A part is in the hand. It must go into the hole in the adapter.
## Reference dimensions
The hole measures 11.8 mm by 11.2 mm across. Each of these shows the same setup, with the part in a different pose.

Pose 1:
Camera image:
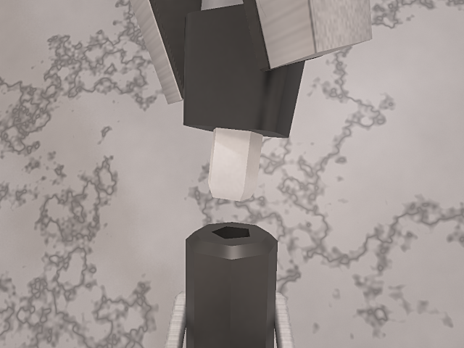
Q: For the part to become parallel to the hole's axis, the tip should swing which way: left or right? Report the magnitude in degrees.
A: right, 6°
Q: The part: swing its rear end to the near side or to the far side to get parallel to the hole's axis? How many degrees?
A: 0°
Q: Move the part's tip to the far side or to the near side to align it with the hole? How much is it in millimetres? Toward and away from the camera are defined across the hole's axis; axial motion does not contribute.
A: far side, 17.3 mm
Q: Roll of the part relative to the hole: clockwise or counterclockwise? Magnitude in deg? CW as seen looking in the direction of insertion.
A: clockwise, 27°
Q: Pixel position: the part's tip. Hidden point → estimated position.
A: (229, 196)
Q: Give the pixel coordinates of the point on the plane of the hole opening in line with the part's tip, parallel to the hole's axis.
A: (228, 256)
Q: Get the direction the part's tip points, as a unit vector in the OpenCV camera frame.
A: [-0.11, 0.99, 0.10]
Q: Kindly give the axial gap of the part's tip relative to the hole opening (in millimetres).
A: 13.8 mm

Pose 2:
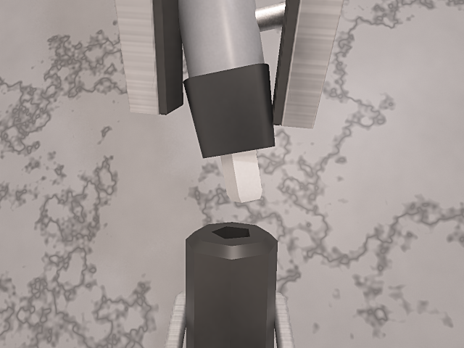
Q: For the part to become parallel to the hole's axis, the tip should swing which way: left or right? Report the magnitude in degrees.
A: left, 11°
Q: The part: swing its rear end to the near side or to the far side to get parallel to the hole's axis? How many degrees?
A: far side, 1°
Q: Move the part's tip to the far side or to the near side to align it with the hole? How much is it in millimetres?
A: near side, 3.0 mm
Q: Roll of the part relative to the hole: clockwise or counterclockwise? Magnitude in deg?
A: clockwise, 6°
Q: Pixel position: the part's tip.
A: (247, 198)
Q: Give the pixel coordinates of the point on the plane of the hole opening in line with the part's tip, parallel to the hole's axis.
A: (246, 229)
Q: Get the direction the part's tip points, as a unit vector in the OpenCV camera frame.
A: [0.17, 0.98, 0.11]
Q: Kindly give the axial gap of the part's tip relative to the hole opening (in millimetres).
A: 9.5 mm

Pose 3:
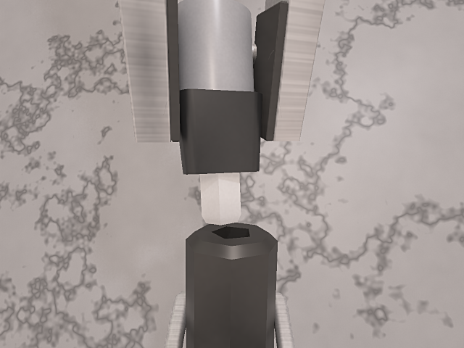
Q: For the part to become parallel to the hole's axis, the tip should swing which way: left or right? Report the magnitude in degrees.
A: left, 3°
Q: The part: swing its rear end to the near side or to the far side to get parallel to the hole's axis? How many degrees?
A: near side, 4°
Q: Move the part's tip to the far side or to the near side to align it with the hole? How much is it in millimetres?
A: far side, 0.1 mm
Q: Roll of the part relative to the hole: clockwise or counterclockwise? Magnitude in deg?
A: counterclockwise, 16°
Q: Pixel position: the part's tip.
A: (222, 221)
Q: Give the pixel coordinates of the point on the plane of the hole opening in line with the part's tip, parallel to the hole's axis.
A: (221, 232)
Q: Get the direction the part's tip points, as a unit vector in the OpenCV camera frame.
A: [0.04, 1.00, 0.03]
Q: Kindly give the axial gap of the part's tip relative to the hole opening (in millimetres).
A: 3.2 mm

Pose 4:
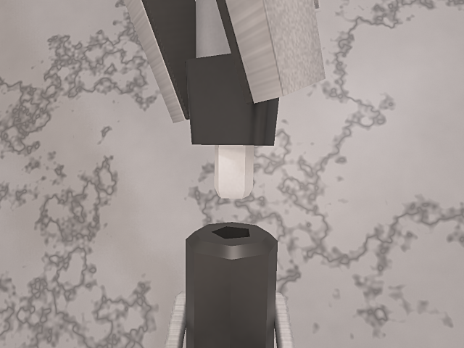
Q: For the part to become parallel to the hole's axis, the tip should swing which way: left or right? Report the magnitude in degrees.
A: 0°
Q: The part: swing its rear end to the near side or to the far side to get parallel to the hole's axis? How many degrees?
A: far side, 1°
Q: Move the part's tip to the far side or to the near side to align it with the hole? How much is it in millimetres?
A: far side, 1.7 mm
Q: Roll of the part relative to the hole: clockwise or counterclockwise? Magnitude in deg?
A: clockwise, 23°
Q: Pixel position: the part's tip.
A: (232, 195)
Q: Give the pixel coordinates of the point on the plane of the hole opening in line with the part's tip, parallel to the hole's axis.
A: (232, 234)
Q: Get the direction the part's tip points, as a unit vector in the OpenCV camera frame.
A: [-0.02, 0.99, 0.12]
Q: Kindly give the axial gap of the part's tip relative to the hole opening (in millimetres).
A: 11.1 mm

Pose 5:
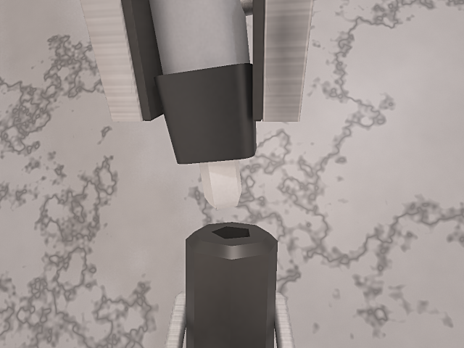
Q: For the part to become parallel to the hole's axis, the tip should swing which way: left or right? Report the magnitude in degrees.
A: left, 8°
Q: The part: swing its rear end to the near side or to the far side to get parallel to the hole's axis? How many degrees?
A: far side, 11°
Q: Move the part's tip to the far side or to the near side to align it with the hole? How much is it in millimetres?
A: 0.0 mm
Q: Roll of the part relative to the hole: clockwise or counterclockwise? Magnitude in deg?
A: clockwise, 8°
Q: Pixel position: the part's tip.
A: (225, 202)
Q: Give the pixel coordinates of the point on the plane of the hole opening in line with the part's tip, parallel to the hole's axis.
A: (224, 232)
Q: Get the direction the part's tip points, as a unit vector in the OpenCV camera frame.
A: [0.12, 0.95, 0.29]
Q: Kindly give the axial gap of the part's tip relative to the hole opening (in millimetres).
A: 8.8 mm

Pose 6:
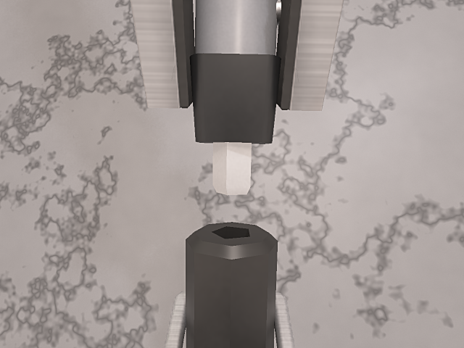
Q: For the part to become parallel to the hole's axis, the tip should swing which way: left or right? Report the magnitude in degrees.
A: 0°
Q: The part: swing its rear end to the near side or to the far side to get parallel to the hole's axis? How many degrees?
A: 0°
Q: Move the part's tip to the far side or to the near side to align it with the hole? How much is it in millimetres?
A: 0.0 mm
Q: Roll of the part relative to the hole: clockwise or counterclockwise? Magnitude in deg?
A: 0°
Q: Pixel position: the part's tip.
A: (232, 192)
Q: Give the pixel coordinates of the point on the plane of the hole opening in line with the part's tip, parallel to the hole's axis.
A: (232, 232)
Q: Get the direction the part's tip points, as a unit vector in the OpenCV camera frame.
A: [-0.02, 0.99, 0.11]
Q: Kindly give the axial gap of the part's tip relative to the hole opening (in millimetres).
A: 11.8 mm

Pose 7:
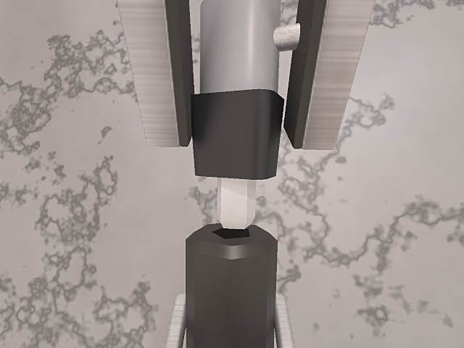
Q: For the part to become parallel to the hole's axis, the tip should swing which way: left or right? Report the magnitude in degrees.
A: 0°
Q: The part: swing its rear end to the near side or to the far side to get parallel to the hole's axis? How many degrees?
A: 0°
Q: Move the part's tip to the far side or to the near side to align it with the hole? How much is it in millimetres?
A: far side, 1.5 mm
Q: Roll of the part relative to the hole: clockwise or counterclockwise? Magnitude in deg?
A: clockwise, 24°
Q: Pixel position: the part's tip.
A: (235, 224)
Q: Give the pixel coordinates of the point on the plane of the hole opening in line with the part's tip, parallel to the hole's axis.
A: (234, 233)
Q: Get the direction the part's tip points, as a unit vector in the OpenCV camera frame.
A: [-0.02, 0.99, 0.11]
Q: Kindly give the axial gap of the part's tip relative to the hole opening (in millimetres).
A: 2.7 mm

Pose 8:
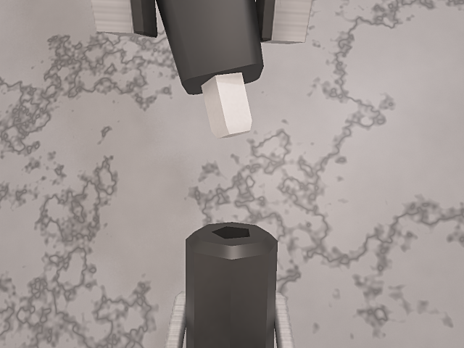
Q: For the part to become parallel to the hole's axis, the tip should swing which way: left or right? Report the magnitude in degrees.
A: left, 14°
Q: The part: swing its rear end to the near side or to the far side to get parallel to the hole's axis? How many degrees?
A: near side, 2°
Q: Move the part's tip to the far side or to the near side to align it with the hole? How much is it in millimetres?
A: far side, 4.7 mm
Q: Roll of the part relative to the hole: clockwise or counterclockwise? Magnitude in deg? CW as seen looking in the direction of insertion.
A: counterclockwise, 1°
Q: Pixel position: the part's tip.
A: (235, 134)
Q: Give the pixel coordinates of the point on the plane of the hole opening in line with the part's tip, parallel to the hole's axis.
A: (233, 237)
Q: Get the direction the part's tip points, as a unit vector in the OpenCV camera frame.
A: [0.22, 0.97, 0.08]
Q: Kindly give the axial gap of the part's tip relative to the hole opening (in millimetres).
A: 28.0 mm
